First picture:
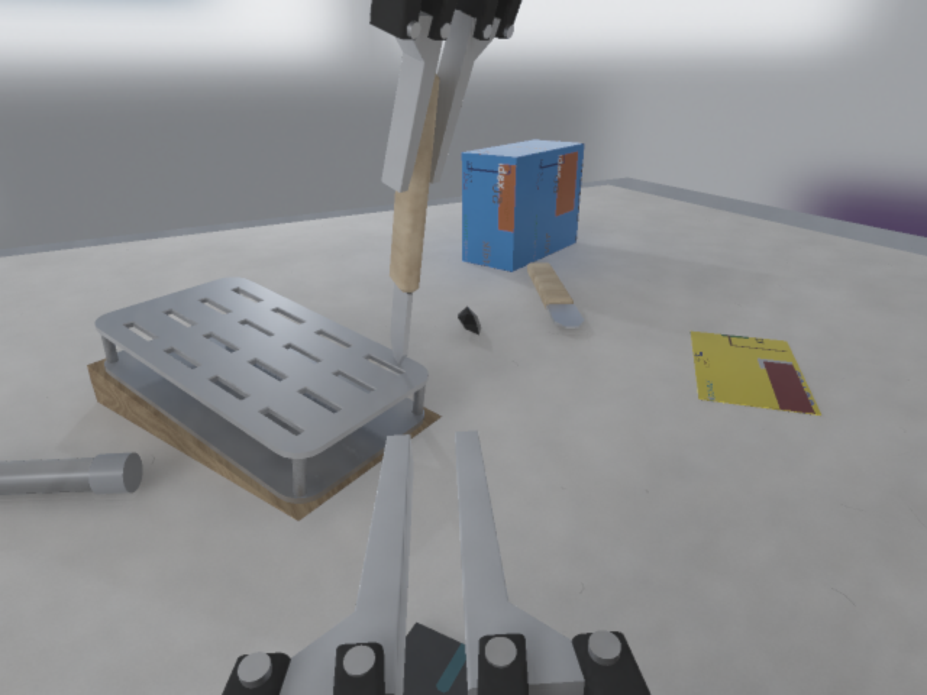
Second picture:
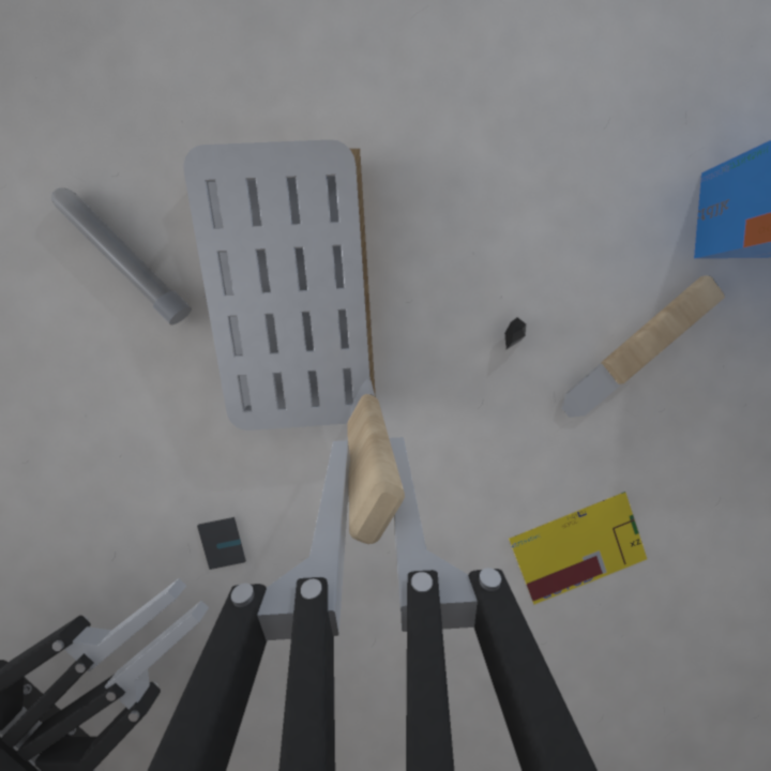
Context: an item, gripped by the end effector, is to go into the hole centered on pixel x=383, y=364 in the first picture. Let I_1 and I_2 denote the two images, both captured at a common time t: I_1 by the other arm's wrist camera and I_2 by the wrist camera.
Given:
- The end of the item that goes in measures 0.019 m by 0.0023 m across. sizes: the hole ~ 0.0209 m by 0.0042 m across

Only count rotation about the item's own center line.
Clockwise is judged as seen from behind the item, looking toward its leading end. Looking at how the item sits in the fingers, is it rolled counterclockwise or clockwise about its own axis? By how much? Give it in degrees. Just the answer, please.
31.9 degrees clockwise
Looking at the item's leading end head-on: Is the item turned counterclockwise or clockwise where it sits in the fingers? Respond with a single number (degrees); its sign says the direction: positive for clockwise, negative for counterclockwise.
-31.9
